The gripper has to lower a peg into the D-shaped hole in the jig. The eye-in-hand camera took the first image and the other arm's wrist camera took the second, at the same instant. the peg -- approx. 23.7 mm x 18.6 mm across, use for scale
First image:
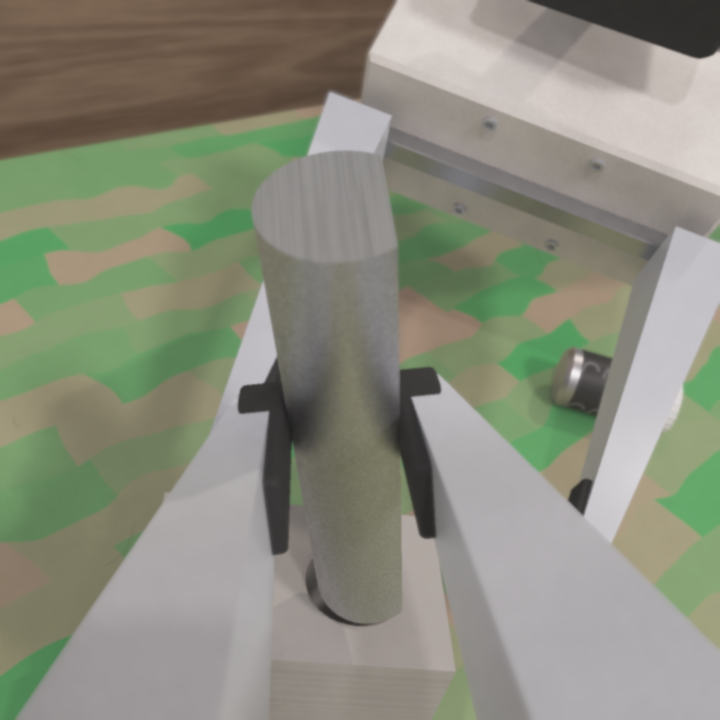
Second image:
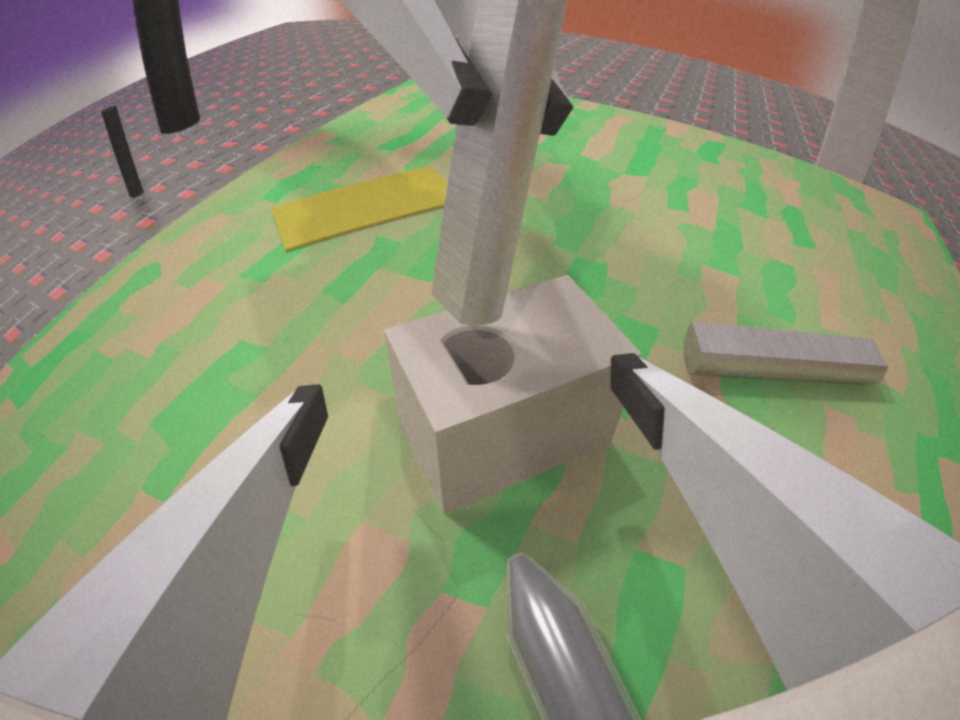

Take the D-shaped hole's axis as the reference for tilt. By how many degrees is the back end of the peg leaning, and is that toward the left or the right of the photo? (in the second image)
9°, toward the right.
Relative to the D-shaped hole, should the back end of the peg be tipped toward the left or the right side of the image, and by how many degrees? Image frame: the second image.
Toward the left side, 9 degrees
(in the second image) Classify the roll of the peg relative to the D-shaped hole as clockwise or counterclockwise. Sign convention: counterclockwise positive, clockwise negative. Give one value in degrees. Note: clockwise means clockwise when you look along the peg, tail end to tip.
+3
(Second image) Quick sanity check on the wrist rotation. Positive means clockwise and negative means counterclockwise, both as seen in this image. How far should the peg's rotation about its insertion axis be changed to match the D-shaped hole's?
3°
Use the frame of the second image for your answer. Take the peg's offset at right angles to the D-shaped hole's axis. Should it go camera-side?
Yes.
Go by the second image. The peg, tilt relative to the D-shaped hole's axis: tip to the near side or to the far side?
Near side
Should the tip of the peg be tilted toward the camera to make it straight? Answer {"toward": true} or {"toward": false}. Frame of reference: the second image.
{"toward": false}
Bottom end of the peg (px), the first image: (368, 574)
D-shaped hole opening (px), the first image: (354, 580)
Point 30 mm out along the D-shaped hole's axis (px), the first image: (380, 500)
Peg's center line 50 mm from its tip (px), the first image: (358, 450)
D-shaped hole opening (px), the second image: (475, 353)
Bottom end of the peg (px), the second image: (464, 306)
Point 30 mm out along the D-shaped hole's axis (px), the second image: (476, 277)
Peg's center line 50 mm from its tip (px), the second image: (493, 143)
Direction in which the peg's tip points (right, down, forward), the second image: [-0.17, 0.84, 0.51]
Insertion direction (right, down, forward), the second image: [-0.01, 0.69, 0.72]
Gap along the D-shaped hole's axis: 0.0134 m
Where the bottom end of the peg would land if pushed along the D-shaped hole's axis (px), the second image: (464, 338)
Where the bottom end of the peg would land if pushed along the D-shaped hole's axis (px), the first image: (356, 608)
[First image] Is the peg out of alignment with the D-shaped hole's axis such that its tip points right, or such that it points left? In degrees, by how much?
Right, 11°
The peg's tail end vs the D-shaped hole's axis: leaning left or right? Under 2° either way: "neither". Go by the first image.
Left
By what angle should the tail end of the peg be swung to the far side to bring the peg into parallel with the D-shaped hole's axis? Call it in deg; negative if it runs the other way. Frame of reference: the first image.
+14
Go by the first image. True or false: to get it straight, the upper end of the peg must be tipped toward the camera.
False
